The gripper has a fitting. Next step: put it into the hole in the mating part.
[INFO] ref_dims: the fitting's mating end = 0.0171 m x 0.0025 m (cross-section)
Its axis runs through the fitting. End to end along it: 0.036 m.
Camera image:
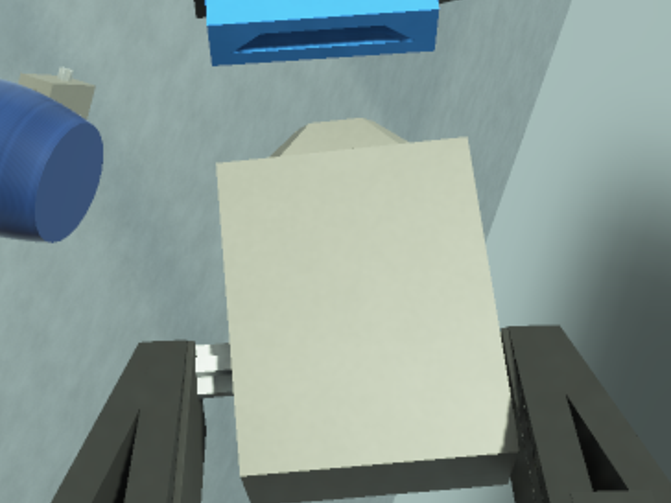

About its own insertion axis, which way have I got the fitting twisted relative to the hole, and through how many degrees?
Counterclockwise, through 2 degrees.
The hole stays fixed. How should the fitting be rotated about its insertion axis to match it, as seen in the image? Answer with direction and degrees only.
clockwise 2 degrees
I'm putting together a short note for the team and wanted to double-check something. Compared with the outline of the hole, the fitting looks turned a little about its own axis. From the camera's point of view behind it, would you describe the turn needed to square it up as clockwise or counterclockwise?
Clockwise
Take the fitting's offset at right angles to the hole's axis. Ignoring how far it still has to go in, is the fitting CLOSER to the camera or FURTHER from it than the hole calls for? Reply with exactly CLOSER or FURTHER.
FURTHER
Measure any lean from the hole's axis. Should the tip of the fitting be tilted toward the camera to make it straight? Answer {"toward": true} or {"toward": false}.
{"toward": false}
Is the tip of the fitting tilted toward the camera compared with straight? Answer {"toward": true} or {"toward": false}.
{"toward": true}
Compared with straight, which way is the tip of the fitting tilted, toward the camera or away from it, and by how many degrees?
Toward the camera, 6°
